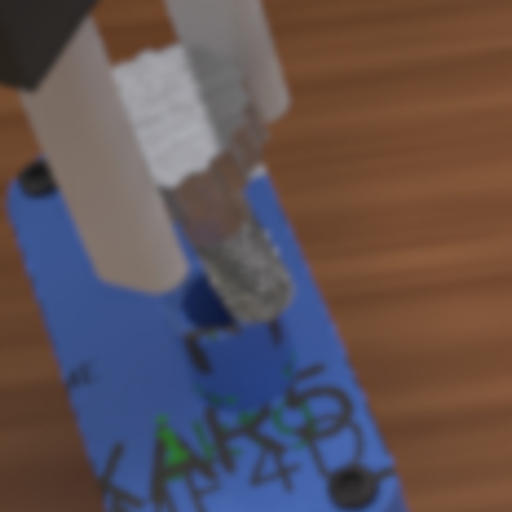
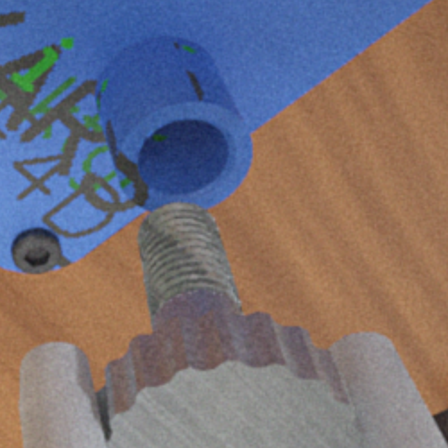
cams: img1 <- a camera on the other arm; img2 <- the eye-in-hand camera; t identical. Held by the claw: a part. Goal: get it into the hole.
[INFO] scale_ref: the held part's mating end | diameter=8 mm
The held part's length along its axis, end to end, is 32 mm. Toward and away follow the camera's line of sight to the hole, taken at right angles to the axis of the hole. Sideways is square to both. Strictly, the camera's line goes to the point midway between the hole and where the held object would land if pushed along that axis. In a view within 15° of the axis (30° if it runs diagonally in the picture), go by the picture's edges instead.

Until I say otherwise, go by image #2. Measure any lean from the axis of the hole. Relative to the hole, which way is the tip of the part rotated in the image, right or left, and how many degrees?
Right, 3 degrees
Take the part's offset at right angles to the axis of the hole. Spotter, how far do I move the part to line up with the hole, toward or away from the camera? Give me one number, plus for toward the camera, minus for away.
+6.1 mm
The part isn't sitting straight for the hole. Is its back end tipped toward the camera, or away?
Toward
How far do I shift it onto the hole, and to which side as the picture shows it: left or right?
3.0 mm to the right
